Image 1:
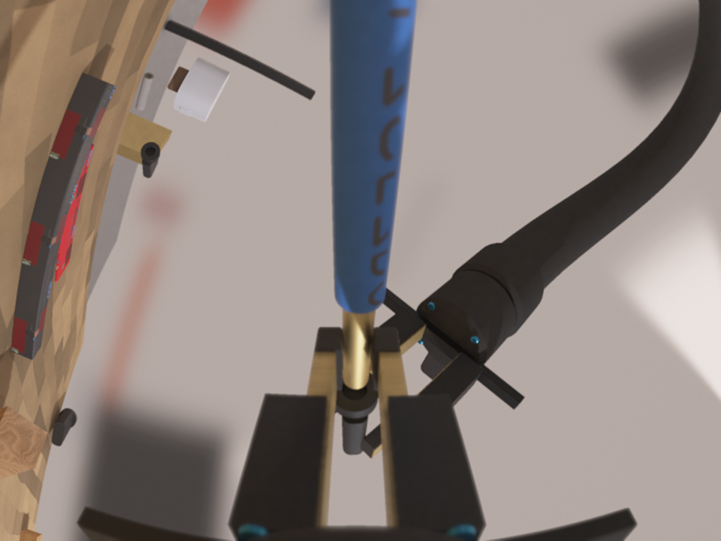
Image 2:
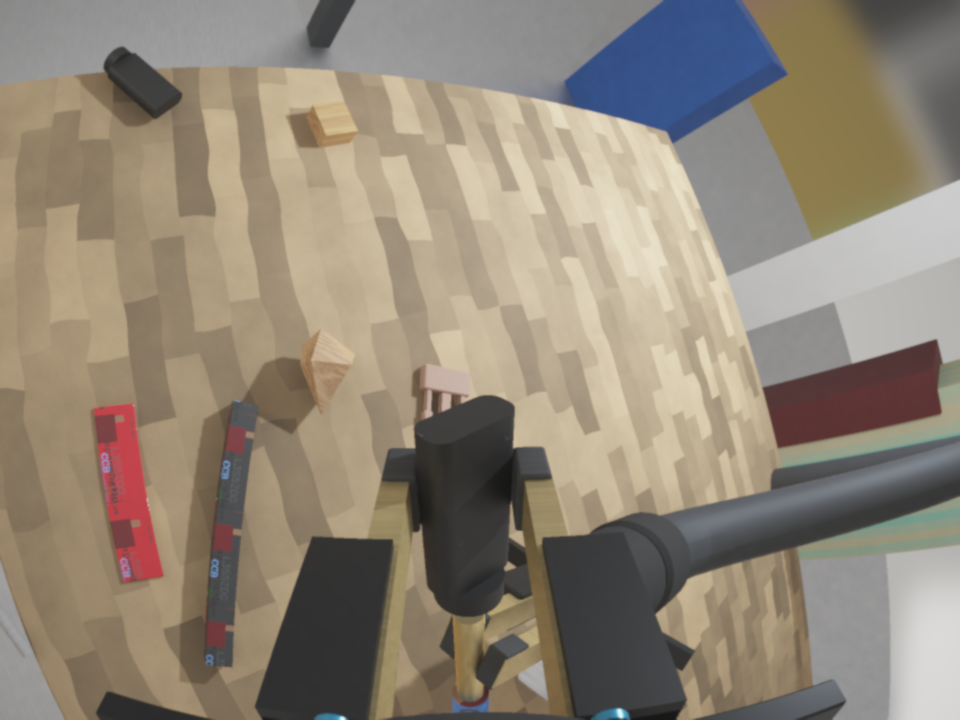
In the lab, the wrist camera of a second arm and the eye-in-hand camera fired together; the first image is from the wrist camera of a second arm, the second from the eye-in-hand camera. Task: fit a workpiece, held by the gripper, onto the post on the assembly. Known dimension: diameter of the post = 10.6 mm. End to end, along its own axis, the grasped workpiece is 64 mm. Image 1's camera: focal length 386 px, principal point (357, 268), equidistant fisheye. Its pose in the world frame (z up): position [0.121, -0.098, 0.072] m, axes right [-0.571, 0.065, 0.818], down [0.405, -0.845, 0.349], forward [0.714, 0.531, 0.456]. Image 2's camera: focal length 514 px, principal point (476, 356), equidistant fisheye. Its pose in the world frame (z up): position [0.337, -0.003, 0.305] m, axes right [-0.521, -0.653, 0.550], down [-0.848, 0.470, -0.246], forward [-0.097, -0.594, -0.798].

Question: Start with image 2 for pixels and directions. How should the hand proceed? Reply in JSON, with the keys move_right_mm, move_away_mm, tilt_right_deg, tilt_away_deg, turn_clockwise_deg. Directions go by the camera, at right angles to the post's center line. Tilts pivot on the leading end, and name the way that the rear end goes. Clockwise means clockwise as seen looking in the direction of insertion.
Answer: {"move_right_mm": 0.0, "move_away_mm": -0.3, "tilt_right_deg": 0, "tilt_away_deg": 0, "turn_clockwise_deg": 0}
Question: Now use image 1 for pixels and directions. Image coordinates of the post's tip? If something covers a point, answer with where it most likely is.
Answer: (355, 377)
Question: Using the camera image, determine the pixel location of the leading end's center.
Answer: (354, 389)
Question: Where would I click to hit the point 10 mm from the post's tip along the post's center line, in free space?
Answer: (355, 387)
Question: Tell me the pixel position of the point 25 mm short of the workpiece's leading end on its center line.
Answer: (353, 409)
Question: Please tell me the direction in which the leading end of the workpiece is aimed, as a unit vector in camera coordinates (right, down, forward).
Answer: [0.03, -0.68, -0.73]
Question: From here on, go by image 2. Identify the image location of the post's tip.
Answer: (468, 612)
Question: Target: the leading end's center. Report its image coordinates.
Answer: (468, 590)
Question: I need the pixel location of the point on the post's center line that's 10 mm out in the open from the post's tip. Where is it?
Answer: (468, 593)
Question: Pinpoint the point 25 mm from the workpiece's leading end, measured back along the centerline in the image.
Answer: (467, 534)
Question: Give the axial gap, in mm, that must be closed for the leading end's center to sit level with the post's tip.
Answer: 11 mm
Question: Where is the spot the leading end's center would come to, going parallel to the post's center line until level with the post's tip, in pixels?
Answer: (468, 611)
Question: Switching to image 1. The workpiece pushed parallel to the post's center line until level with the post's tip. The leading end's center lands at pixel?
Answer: (355, 378)
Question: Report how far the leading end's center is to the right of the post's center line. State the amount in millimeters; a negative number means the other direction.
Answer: 0
